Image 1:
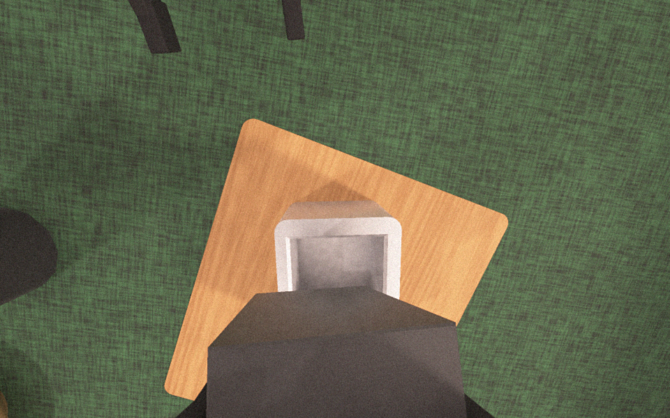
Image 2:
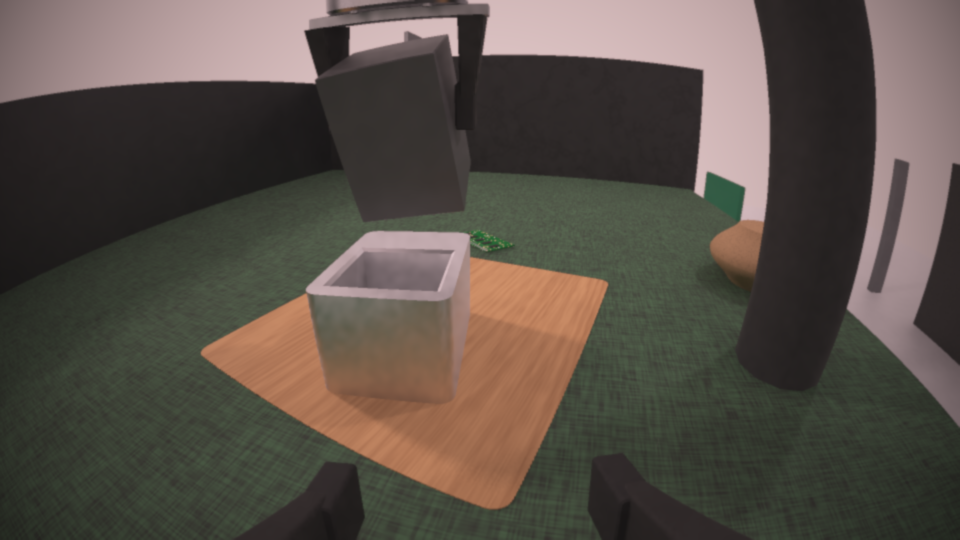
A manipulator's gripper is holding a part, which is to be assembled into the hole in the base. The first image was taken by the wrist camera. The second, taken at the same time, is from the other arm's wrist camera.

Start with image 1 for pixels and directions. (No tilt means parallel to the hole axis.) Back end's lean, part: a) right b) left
a
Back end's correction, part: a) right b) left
b
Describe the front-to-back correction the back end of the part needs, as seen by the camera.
Leaning away from the camera
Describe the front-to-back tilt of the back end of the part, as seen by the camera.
Leaning toward the camera
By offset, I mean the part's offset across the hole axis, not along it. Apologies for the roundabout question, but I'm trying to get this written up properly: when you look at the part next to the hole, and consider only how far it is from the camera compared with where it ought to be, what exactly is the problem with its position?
It's too far from the camera
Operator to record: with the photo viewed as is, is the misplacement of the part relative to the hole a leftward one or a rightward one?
Leftward
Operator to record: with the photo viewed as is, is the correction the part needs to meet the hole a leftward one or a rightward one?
Rightward
